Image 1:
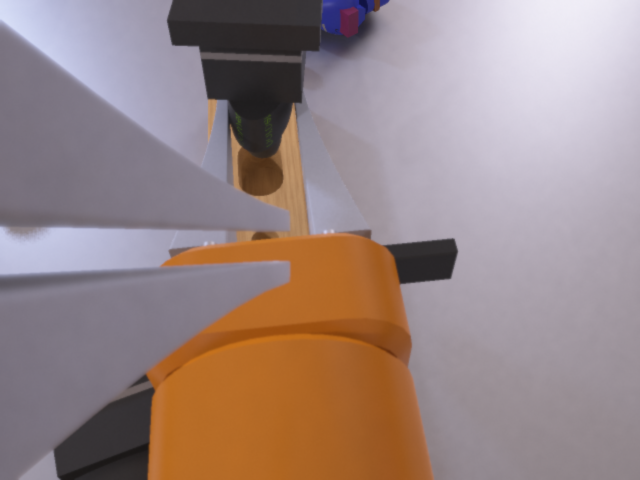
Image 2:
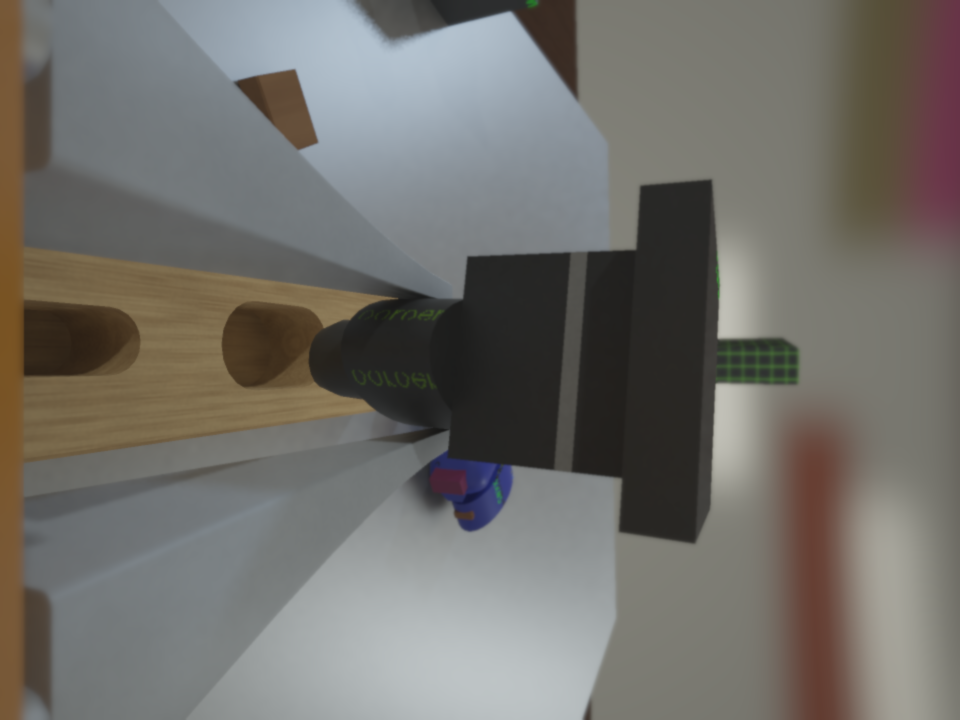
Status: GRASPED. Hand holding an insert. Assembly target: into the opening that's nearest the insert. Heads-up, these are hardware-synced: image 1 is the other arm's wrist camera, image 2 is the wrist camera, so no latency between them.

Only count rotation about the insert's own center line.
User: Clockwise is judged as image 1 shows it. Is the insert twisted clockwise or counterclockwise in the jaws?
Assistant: Clockwise
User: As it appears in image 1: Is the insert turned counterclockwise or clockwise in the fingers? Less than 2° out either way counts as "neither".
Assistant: Clockwise
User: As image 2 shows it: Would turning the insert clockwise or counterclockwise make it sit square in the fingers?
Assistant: Counterclockwise
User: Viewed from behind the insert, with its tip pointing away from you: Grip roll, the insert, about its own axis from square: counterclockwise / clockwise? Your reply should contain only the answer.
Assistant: Clockwise
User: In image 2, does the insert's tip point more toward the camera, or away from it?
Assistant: Away
